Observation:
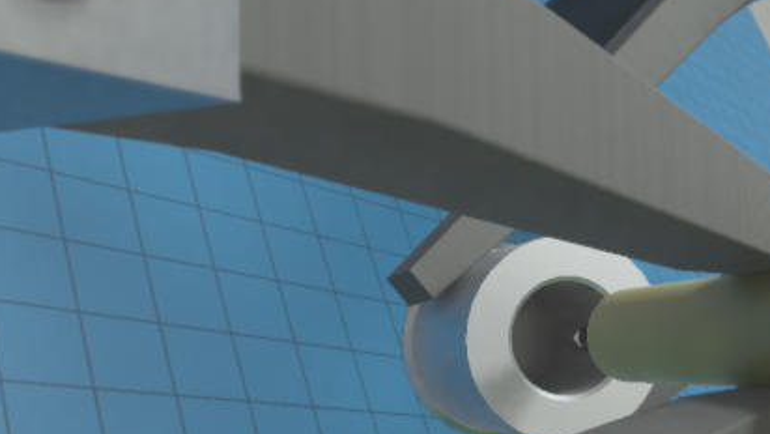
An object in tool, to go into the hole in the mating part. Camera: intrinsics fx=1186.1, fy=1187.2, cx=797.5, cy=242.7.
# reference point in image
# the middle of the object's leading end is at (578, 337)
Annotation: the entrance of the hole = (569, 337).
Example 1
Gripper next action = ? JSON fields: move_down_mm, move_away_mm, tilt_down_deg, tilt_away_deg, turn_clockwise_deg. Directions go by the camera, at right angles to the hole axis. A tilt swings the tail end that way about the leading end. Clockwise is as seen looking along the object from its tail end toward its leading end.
{"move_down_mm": 0.0, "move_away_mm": 0.0, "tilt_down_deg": 0, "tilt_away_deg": 0, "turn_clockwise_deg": 0}
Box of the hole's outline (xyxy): [512, 280, 623, 395]
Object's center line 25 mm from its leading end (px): (645, 334)
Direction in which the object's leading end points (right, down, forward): [-0.52, 0.08, 0.85]
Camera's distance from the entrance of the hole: 18.7 cm
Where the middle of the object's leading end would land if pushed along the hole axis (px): (569, 337)
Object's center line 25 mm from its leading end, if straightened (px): (645, 334)
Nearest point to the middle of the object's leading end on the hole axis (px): (578, 337)
